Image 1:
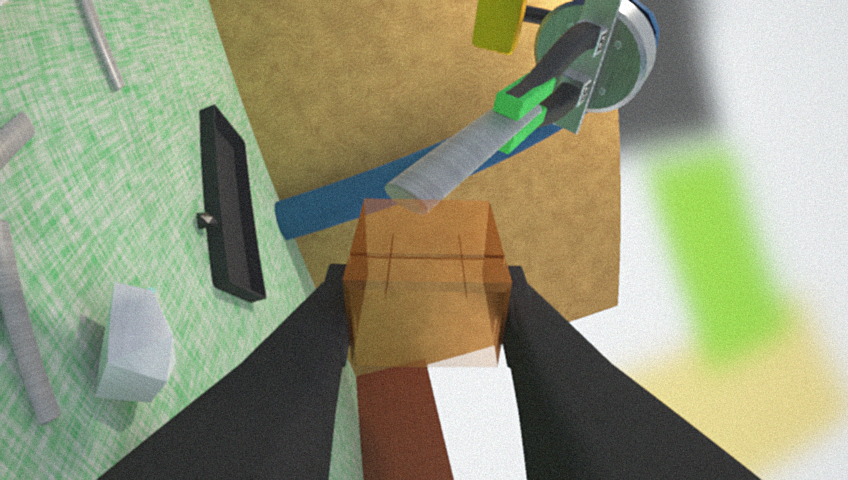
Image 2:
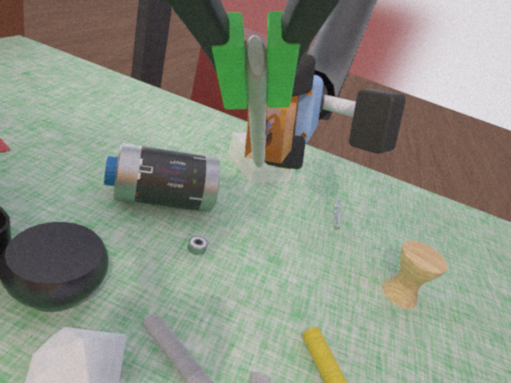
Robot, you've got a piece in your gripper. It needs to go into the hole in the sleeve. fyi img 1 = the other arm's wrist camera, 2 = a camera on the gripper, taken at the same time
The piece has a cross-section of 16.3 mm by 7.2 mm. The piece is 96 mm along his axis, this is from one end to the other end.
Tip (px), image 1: [403, 200]
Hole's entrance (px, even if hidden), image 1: [426, 238]
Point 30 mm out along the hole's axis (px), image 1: [426, 192]
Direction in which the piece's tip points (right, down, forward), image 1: [-0.56, 0.55, -0.61]
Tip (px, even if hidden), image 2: [258, 153]
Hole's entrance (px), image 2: [264, 134]
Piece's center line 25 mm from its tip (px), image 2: [257, 137]
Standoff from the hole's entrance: 0.020 m
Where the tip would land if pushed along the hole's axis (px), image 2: [266, 146]
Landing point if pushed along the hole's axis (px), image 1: [400, 232]
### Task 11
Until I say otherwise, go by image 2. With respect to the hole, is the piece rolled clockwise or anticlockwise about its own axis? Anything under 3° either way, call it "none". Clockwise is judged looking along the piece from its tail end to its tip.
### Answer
Anticlockwise
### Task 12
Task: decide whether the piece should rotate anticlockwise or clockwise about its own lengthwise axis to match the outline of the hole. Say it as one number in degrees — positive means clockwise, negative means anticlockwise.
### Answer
14.1
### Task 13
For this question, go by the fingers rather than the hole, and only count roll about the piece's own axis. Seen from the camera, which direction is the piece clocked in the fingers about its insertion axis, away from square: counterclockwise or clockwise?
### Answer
counterclockwise
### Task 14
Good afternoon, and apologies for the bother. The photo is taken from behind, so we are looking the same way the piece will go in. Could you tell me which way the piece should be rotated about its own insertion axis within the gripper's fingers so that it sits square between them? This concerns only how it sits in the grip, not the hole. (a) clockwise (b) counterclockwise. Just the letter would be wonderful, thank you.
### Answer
a
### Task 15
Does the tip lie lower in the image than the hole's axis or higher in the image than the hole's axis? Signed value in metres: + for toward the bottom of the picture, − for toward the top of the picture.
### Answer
0.007
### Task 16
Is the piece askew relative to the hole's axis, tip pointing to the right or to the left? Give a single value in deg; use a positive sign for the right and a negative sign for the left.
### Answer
-11.3
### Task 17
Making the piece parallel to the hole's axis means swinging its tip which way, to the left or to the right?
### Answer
Right
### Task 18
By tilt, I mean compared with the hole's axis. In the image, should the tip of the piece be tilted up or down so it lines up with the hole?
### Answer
up
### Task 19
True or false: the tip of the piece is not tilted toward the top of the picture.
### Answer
True
